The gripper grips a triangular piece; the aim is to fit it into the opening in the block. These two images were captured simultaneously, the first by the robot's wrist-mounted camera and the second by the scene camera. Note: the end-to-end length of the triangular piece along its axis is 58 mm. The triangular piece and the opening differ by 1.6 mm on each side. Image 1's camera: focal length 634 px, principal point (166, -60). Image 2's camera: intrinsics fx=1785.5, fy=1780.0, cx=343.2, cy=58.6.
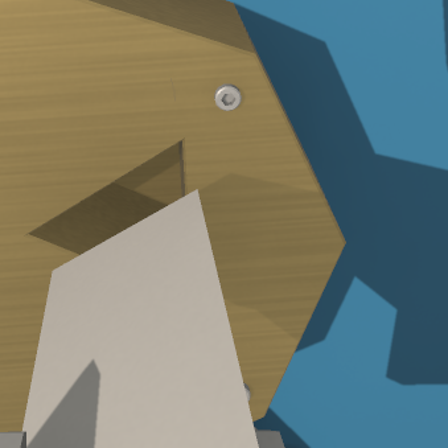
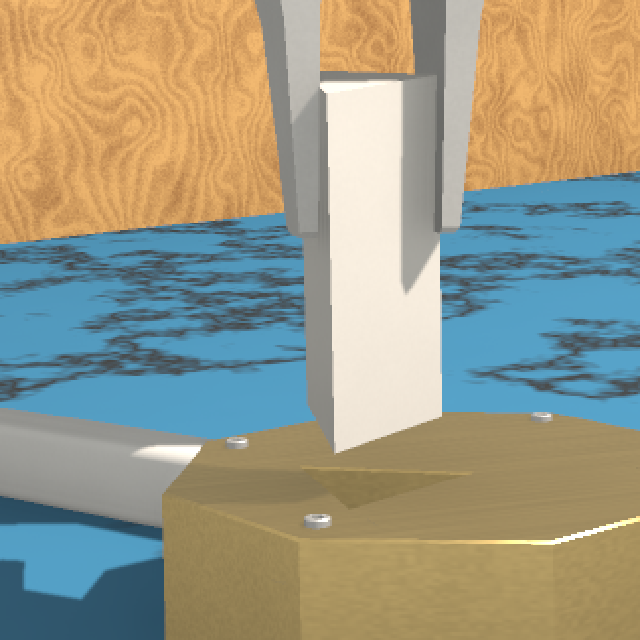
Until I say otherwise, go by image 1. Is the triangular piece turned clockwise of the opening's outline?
Yes.
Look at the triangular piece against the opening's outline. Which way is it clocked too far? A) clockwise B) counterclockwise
A
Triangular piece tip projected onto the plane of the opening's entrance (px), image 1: (147, 223)
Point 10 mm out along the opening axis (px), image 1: (133, 273)
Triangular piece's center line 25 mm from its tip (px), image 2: (358, 278)
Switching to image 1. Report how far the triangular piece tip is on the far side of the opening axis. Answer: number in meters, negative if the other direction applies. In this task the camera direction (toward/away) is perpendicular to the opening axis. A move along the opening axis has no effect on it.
-0.0008
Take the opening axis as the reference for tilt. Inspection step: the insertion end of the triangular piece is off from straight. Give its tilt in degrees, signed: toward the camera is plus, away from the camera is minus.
-8°
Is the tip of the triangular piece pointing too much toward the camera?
No
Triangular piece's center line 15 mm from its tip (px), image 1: (152, 342)
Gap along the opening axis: 0.0100 m
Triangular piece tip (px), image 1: (148, 268)
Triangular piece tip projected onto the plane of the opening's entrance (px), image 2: (362, 483)
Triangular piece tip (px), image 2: (361, 423)
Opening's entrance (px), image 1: (134, 228)
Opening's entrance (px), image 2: (374, 481)
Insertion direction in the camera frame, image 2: [0.02, 1.00, 0.01]
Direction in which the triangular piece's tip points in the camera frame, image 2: [0.02, 0.99, 0.15]
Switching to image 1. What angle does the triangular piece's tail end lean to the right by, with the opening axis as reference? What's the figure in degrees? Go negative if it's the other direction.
+2
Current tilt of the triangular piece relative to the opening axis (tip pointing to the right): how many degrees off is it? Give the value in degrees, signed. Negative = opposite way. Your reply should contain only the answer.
-2
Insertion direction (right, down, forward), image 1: [-0.04, -0.22, 0.97]
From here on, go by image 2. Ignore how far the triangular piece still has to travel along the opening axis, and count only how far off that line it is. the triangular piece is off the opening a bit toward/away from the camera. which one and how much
toward, 1.2 mm
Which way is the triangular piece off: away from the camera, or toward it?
toward
